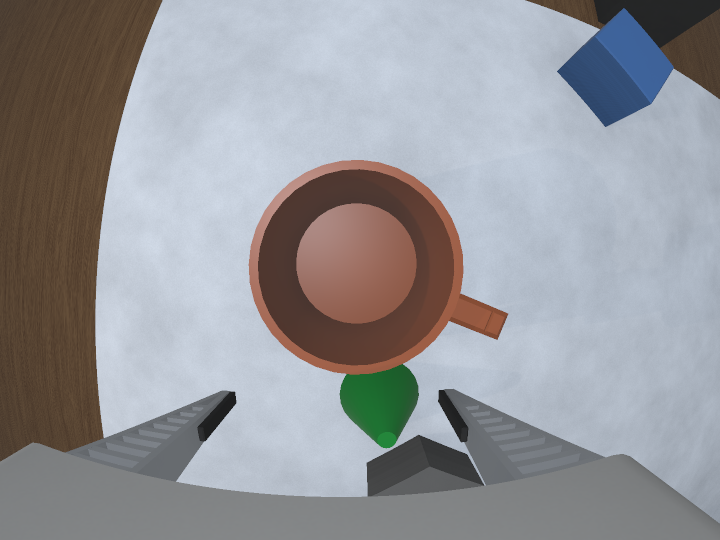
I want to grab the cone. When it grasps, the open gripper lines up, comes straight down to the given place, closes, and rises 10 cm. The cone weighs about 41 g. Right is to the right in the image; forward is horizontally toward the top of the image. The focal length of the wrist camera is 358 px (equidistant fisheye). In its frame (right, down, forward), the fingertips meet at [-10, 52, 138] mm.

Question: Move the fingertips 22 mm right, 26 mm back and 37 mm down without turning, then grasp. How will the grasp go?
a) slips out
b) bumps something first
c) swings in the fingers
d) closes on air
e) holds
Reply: e

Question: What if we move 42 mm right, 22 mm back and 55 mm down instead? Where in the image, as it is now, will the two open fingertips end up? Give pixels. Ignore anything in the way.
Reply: [341, 399] and [484, 391]

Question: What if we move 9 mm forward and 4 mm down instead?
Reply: [237, 373] and [437, 371]

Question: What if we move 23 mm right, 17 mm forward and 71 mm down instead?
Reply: [310, 326] and [451, 322]
